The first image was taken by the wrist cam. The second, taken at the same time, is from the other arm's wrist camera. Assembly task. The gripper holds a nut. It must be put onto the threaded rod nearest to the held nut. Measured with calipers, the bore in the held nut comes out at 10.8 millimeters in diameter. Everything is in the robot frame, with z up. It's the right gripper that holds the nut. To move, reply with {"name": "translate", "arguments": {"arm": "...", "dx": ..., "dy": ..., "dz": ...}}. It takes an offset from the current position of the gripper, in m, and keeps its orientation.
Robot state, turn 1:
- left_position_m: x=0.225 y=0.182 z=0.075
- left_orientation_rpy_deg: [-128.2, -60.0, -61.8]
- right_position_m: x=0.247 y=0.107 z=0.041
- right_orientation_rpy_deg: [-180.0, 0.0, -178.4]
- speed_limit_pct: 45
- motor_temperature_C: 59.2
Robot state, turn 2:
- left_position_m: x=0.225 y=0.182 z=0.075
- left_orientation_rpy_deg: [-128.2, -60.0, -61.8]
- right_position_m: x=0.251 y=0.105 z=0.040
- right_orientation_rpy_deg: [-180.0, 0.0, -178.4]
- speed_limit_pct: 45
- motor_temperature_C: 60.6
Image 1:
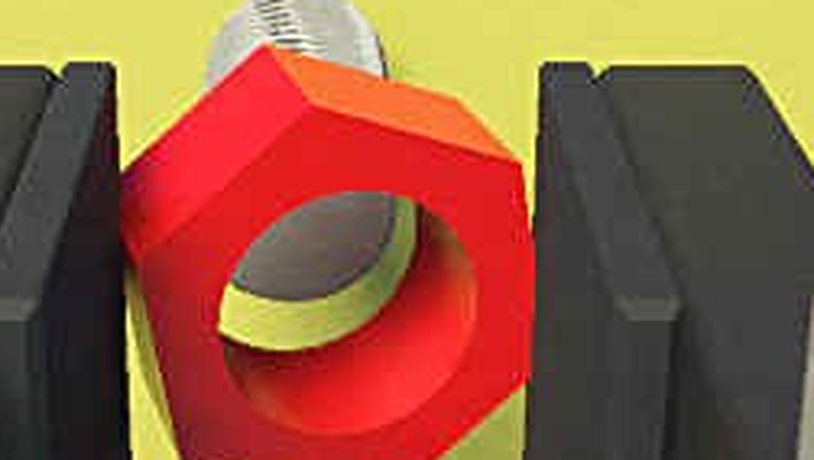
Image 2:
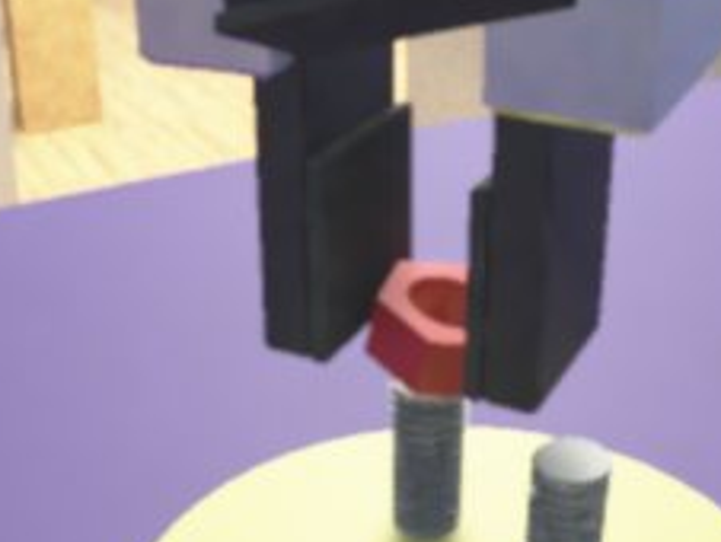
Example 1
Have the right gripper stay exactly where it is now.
{"name": "translate", "arguments": {"arm": "right", "dx": 0.000, "dy": 0.000, "dz": 0.000}}

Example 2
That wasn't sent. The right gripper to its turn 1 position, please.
{"name": "translate", "arguments": {"arm": "right", "dx": -0.004, "dy": 0.002, "dz": 0.001}}
